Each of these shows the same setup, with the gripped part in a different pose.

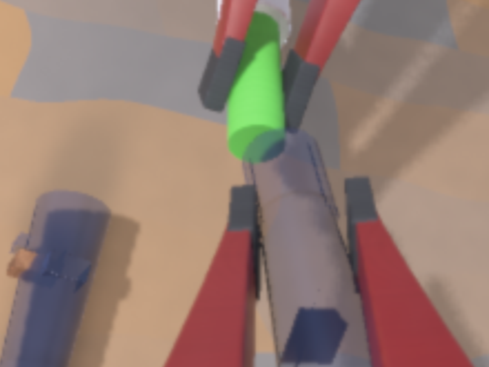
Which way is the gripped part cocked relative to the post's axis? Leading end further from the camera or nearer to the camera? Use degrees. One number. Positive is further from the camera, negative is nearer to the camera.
8.1
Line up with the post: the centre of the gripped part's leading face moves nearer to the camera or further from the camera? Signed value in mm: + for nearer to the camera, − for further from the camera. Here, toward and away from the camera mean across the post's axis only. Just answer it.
0.6
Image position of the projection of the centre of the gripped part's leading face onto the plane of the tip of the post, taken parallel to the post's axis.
(280, 144)

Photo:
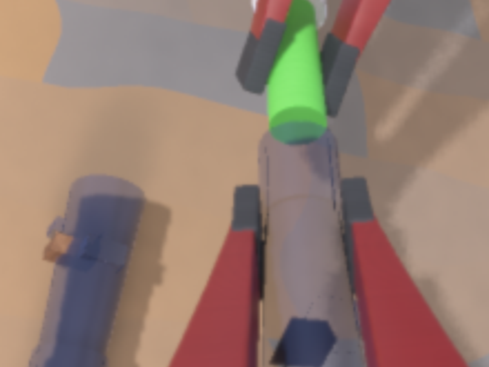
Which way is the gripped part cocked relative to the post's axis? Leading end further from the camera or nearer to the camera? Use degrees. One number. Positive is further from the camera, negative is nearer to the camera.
0.0
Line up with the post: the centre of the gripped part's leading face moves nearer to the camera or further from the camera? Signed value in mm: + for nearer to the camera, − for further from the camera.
1.7
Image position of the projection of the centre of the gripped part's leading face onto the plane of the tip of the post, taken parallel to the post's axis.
(296, 131)

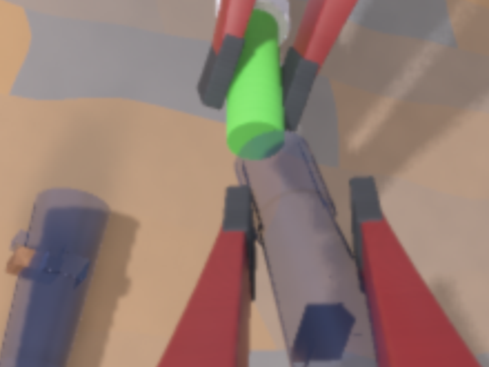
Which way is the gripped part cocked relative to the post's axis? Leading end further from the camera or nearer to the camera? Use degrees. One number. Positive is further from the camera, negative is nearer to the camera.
10.5
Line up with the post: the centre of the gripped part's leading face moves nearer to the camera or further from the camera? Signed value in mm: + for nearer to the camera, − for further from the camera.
1.8
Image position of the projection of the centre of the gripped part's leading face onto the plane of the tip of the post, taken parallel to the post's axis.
(272, 145)

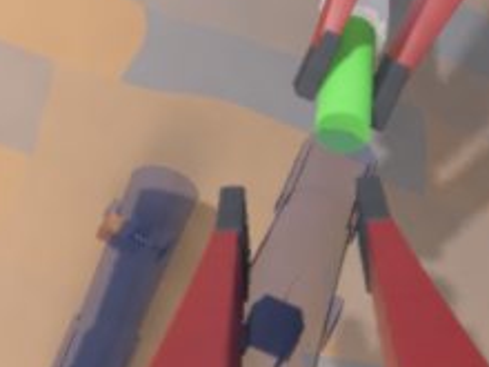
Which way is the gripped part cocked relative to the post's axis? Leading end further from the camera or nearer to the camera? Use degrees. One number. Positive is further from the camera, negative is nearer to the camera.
4.9
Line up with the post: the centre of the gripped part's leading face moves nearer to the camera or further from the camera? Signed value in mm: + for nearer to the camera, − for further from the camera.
-2.4
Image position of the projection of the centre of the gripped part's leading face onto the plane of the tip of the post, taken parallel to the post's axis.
(342, 125)

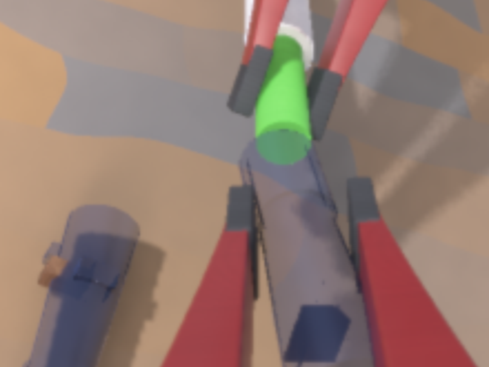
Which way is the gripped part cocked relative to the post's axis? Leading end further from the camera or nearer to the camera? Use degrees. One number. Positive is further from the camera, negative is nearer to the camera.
0.0
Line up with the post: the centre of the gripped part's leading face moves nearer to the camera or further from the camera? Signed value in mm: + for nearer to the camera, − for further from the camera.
-4.6
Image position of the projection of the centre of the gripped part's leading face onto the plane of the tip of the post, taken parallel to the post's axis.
(276, 128)
